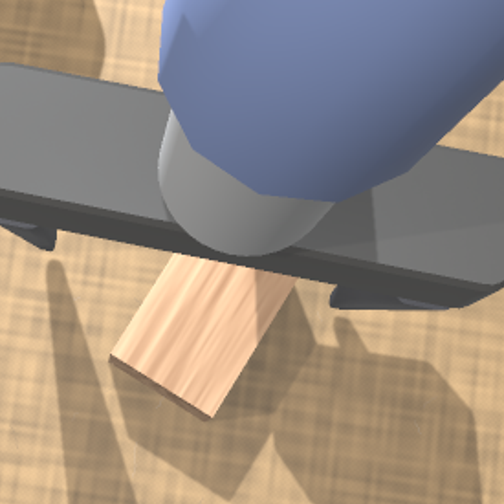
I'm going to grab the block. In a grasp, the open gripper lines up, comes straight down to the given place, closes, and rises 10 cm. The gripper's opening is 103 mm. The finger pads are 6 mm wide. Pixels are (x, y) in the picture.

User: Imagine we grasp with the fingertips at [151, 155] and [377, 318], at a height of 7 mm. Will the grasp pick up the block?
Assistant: No
